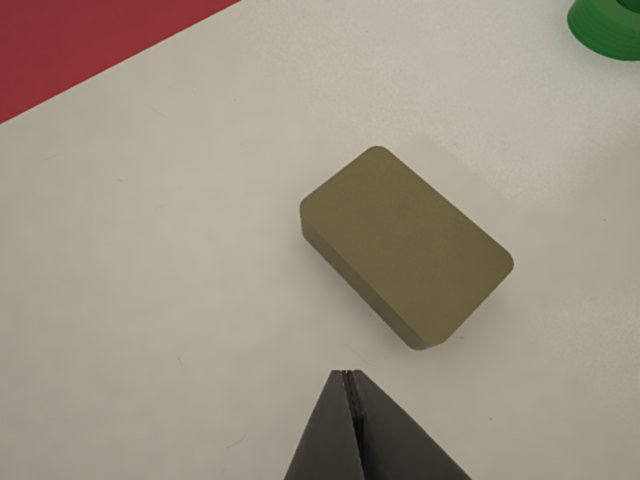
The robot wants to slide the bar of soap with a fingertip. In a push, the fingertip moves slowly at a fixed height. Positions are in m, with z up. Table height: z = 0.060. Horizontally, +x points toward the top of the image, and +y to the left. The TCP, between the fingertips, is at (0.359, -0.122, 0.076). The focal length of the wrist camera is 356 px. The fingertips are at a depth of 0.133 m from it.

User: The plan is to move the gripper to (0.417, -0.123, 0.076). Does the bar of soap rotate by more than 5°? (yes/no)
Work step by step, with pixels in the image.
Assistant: The push goes from (346, 389) to (344, 244).
In the image, it goes mostly up.
The center of mass is at (397, 244).
The push's line passes left of the center of mass.
Pushing up, left of the center of mass, turns it clockwise.
Answer: yes

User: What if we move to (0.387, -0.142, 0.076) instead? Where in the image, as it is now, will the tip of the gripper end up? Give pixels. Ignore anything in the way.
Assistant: (394, 314)

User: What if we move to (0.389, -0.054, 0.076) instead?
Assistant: (178, 307)
